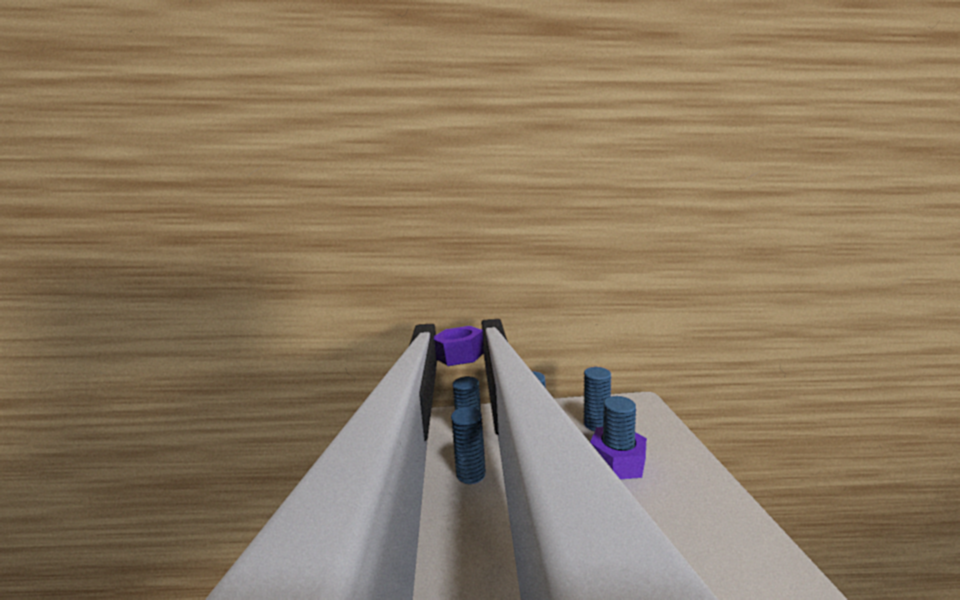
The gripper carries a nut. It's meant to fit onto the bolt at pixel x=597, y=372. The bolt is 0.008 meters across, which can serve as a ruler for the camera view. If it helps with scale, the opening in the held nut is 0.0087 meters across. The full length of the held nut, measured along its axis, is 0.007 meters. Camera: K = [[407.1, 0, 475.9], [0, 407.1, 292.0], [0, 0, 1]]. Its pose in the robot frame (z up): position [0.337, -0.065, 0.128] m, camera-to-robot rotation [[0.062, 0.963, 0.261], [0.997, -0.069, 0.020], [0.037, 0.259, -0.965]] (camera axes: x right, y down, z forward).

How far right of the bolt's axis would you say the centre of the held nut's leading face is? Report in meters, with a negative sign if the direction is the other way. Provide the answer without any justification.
-0.0391
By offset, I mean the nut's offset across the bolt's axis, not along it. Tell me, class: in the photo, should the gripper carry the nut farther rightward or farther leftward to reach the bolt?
It should carry it farther rightward.
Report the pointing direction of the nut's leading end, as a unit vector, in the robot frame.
[1.00, 0.08, 0.06]
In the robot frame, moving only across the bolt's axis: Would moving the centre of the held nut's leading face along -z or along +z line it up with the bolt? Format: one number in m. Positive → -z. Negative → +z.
-0.0004
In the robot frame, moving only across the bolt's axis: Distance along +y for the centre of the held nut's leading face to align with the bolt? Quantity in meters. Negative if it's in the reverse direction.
0.0395
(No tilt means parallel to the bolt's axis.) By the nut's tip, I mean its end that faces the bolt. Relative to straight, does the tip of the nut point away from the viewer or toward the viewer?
toward
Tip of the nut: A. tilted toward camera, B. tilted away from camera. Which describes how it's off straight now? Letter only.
A
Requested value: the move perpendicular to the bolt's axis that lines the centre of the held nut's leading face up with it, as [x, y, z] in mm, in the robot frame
[0.0, 39.5, 0.4]
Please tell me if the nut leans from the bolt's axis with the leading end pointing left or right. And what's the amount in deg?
Right, 5°
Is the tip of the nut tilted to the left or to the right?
The tip is tilted to the right.
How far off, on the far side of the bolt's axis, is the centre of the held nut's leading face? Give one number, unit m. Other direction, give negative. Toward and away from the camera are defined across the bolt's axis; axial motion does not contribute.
-0.0056
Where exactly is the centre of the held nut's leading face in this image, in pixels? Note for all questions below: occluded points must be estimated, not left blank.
(461,356)
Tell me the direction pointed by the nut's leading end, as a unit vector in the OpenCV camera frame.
[0.14, 0.97, 0.21]
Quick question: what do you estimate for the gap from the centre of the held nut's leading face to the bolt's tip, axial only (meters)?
0.0079 m
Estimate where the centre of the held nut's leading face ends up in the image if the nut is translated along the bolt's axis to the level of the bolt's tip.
(462,381)
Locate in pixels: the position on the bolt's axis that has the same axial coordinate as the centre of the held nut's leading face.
(597,347)
